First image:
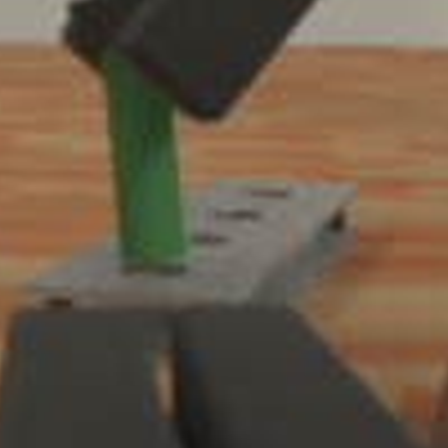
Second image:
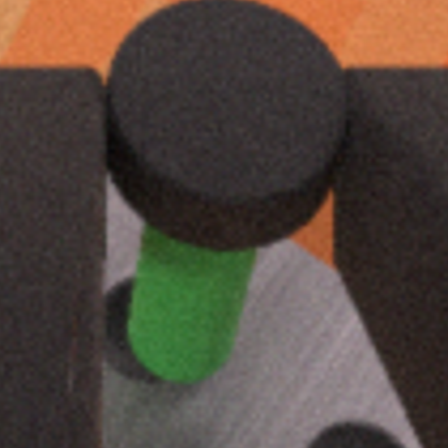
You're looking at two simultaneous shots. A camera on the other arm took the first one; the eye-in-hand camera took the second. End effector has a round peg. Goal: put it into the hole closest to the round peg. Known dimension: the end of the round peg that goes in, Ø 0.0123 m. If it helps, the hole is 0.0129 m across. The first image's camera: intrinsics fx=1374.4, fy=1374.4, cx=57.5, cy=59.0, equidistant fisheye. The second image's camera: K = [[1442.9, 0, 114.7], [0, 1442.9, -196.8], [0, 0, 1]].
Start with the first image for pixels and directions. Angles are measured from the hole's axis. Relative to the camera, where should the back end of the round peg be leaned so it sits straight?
Toward the camera

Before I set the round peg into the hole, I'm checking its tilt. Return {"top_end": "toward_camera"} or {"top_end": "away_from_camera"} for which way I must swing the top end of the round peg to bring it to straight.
{"top_end": "toward_camera"}

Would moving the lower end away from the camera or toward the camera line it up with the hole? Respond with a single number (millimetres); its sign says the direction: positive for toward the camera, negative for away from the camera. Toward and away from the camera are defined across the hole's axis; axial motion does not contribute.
+3.9

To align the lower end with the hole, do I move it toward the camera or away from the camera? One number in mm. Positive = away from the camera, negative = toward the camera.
-3.9

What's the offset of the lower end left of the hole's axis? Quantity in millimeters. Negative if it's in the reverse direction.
+0.2

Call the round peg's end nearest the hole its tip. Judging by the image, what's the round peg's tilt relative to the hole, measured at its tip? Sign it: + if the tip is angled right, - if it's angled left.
5°

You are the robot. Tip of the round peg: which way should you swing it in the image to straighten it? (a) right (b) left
b
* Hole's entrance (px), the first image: (153, 270)
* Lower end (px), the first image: (152, 256)
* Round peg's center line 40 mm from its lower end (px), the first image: (133, 39)
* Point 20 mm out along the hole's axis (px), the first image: (153, 161)
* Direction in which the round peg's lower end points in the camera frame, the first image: [0.09, 1.00, 0.03]
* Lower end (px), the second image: (181, 329)
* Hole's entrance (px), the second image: (148, 326)
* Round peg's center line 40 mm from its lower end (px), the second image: (220, 140)
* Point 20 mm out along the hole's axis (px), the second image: (152, 254)
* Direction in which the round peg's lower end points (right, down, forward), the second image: [-0.06, 0.71, 0.70]
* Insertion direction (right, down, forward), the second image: [0.00, 0.66, 0.75]
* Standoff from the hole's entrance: 1.7 mm
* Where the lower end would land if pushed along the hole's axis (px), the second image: (181, 335)
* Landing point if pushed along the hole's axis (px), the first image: (152, 265)

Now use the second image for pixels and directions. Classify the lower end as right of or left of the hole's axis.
Right
